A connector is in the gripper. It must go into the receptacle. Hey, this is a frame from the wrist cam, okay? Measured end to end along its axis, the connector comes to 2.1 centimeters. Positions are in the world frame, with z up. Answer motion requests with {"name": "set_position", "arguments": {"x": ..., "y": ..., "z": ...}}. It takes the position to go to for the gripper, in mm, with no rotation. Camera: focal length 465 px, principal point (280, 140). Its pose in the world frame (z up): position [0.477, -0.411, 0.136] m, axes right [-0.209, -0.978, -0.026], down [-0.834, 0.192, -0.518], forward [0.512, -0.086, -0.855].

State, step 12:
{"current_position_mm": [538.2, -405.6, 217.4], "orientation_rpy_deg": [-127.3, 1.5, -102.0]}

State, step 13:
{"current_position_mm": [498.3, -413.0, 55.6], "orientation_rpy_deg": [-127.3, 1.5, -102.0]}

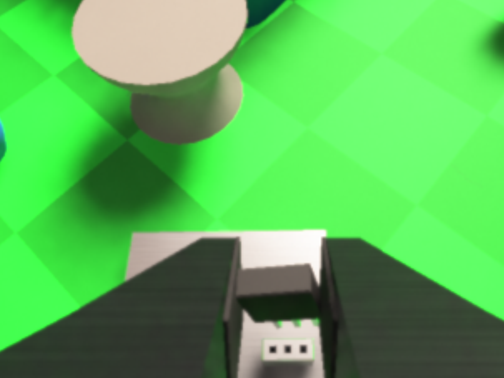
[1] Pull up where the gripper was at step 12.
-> [538.2, -405.6, 217.4]

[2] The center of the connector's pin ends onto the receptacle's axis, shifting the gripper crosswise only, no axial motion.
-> {"name": "set_position", "arguments": {"x": 497.7, "y": -410.7, "z": 55.6}}
